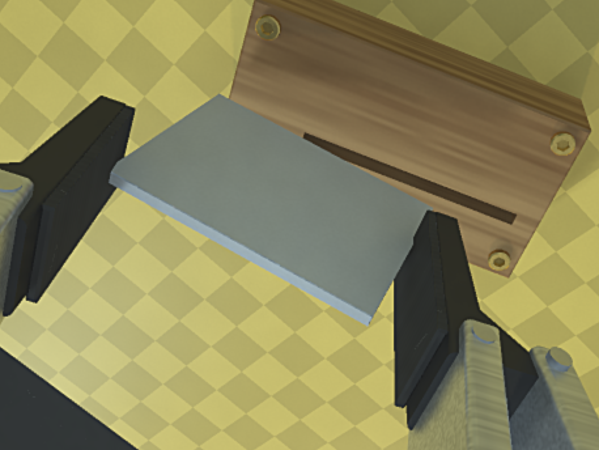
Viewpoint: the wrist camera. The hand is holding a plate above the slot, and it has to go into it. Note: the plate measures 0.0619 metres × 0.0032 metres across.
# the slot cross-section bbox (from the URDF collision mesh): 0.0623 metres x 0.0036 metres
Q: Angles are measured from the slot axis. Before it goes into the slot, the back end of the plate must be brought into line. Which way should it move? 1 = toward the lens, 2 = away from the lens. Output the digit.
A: 1

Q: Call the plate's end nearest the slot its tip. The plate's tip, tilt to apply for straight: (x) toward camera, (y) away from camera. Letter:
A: y

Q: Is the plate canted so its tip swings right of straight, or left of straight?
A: Right

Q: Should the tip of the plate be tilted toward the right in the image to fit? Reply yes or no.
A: no

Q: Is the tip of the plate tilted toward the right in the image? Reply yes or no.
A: yes

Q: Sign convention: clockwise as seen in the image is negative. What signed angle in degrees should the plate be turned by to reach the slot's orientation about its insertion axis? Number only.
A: 2

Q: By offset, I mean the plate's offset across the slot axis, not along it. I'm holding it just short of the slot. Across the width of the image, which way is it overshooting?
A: To the left.

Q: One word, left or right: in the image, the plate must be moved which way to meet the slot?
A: right

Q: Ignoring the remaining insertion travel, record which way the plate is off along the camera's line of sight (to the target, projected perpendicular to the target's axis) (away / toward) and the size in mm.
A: Toward, 4.8 mm

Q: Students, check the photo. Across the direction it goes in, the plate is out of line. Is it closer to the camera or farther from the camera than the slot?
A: Closer
